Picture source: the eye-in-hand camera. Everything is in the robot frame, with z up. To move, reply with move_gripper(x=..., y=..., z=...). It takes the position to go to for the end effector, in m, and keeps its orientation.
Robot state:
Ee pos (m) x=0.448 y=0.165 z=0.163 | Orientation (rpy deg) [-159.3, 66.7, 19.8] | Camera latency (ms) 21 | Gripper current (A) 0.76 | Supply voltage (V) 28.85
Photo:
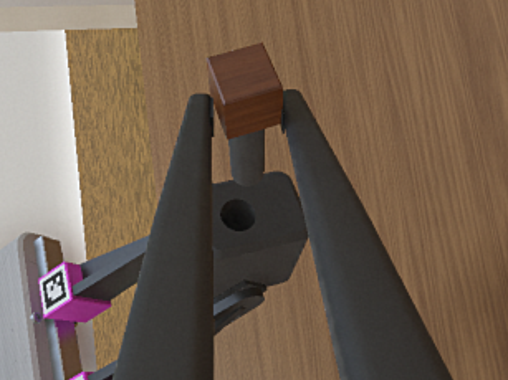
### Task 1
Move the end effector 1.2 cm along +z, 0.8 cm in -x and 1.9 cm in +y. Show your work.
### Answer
Now at x=0.448 y=0.165 z=0.163
Move by x=-0.008 y=0.019 z=0.012
x: 0.448 - 0.008 = 0.440
y: 0.165 + 0.019 = 0.184
z: 0.163 + 0.012 = 0.175
Answer: move_gripper(x=0.440, y=0.184, z=0.175)
